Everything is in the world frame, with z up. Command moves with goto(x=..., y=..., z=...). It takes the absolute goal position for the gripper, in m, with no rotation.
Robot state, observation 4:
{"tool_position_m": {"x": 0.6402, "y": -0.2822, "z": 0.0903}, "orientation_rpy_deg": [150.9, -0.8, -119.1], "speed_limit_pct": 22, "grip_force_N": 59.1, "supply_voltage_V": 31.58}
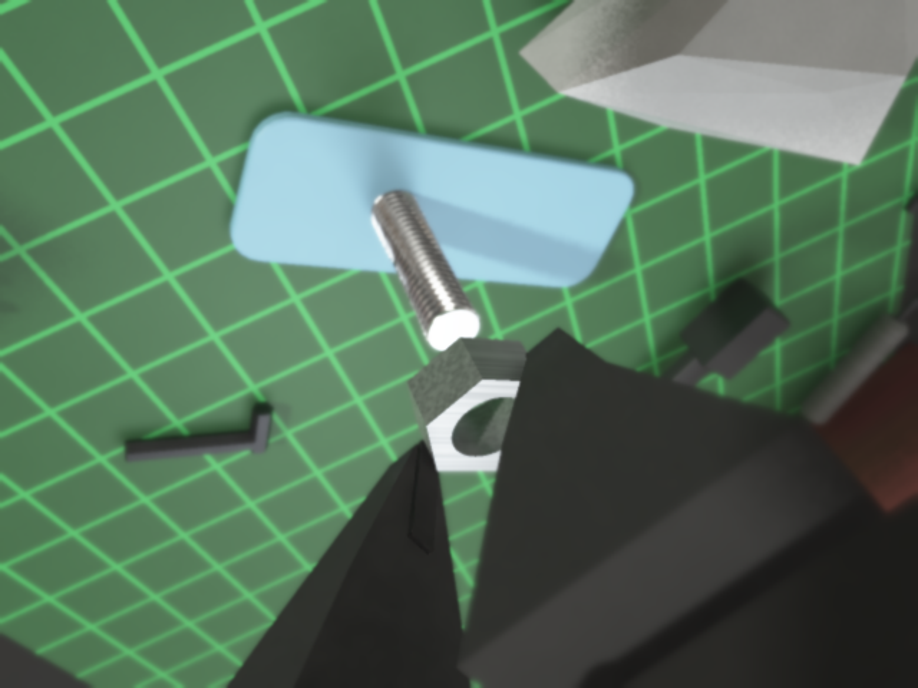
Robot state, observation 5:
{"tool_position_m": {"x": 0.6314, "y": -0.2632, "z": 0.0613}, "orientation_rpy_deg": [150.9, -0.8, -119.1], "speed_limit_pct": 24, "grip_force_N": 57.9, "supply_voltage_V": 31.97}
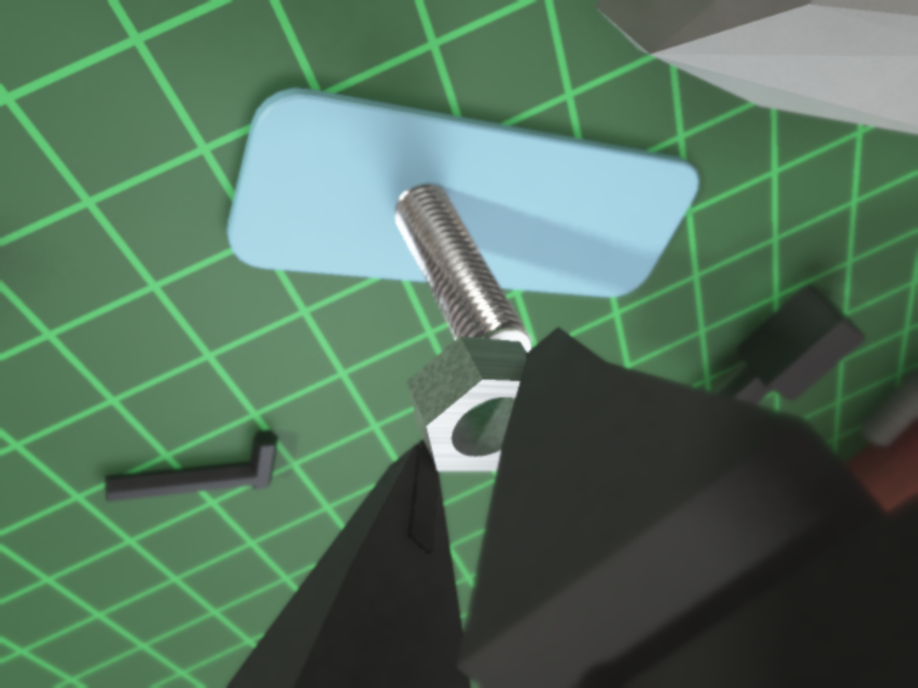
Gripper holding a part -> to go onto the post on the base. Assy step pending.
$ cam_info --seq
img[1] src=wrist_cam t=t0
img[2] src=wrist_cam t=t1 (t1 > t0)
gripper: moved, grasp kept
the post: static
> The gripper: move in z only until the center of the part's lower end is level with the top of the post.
goto(x=0.6314, y=-0.2632, z=0.0543)
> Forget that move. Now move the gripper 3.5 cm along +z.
goto(x=0.6314, y=-0.2632, z=0.0963)
